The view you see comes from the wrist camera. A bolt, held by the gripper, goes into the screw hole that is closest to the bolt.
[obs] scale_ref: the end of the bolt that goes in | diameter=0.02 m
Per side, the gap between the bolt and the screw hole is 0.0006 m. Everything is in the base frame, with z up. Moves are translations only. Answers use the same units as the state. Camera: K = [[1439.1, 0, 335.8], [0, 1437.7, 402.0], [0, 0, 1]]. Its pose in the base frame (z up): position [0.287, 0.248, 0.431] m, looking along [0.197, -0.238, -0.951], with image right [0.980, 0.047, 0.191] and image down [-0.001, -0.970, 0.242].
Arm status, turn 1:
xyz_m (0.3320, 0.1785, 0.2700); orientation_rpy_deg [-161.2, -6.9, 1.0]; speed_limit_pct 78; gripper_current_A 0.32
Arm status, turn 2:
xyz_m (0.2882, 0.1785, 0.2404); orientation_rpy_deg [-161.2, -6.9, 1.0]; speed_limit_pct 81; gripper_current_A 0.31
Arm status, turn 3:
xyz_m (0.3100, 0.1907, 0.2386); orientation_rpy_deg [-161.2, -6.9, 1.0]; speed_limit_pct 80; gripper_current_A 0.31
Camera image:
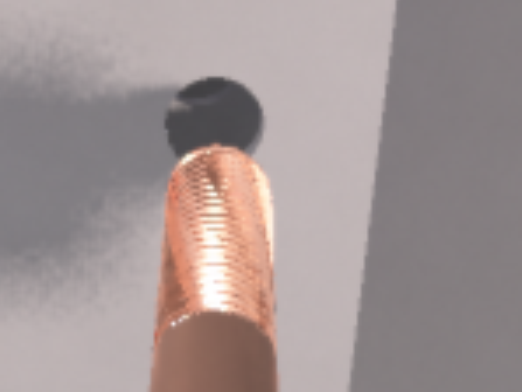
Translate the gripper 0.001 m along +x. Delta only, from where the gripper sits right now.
(0.0010, 0.0000, 0.0000)

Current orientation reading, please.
[-161.2, -6.9, 1.0]

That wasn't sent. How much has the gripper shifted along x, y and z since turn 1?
(-0.0220, 0.0122, -0.0314)

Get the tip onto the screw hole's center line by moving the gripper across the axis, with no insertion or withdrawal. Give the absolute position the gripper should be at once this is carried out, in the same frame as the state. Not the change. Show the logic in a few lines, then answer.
Now at (0.3100, 0.1907, 0.2386)
Move by (0.0026, 0.0005, 0.0001)
x: 0.3100 + 0.0026 = 0.3126
y: 0.1907 + 0.0005 = 0.1912
z: 0.2386 + 0.0001 = 0.2387
Final answer: (0.3126, 0.1912, 0.2387)
